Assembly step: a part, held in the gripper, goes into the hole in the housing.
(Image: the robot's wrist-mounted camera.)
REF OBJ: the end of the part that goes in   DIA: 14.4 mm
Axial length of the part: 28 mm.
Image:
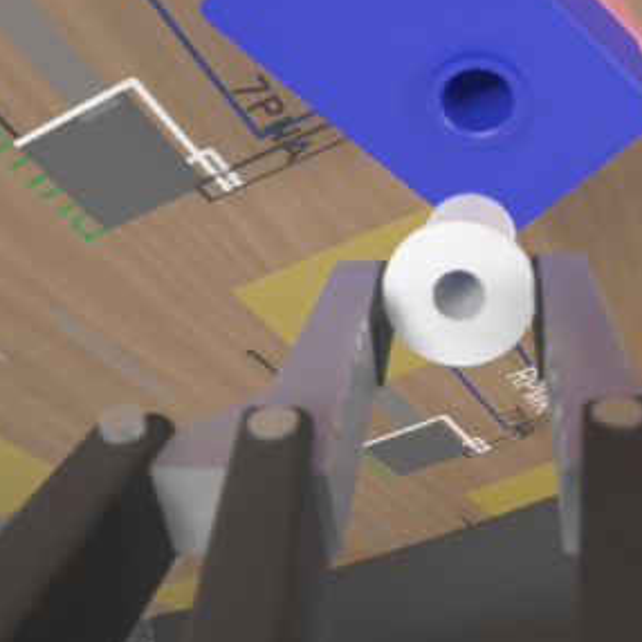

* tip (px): [470, 238]
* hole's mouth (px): [477, 103]
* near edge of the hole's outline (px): [478, 70]
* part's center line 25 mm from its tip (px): [460, 287]
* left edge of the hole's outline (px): [441, 102]
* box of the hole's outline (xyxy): [441, 71, 512, 134]
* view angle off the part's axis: 15°
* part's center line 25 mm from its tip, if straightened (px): [467, 349]
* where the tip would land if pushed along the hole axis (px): [474, 100]
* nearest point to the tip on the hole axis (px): [473, 242]
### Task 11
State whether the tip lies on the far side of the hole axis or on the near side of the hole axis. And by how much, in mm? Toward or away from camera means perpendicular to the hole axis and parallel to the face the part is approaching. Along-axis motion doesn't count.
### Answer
near side, 1 mm
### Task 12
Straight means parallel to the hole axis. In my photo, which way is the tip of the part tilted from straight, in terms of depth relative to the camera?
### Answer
Away from the camera
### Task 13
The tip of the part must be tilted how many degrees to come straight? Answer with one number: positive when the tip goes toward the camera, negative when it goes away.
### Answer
+22°
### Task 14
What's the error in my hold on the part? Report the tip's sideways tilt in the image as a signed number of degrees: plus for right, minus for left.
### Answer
2°
